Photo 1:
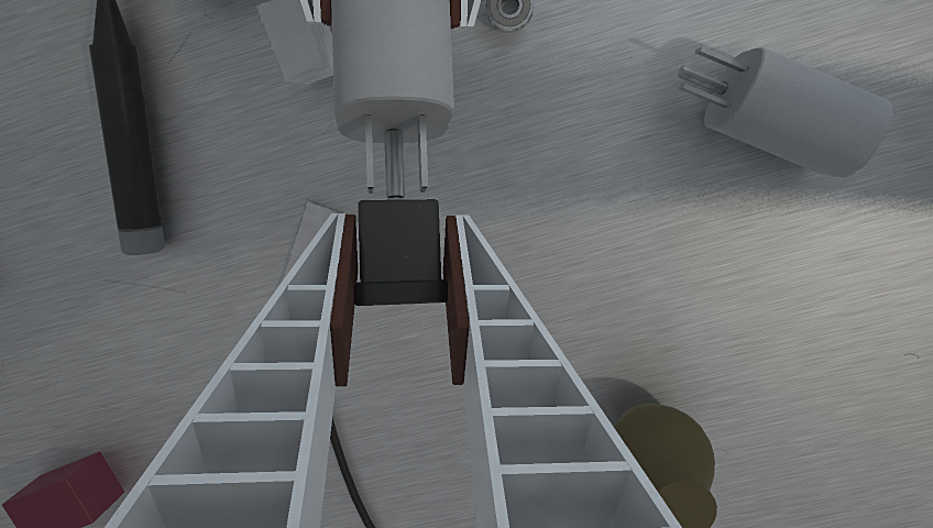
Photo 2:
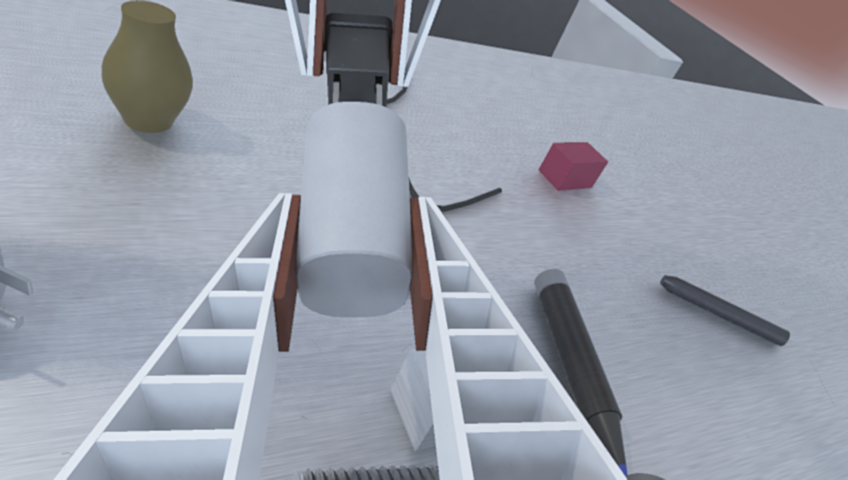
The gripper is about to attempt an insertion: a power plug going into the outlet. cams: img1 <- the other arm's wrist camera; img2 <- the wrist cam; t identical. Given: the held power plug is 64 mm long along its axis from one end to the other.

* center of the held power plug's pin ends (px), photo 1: (396, 194)
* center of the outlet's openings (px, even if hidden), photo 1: (397, 206)
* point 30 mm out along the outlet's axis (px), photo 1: (393, 87)
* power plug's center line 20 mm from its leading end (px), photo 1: (393, 115)
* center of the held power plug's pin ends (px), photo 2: (357, 102)
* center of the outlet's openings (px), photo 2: (357, 95)
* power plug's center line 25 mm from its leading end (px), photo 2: (356, 166)
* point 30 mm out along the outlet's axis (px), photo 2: (356, 172)
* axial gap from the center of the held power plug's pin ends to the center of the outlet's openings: 3 mm
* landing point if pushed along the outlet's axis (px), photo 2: (357, 95)
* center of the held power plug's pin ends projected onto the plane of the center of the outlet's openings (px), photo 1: (397, 206)

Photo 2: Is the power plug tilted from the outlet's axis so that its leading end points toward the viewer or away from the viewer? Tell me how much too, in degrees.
0°
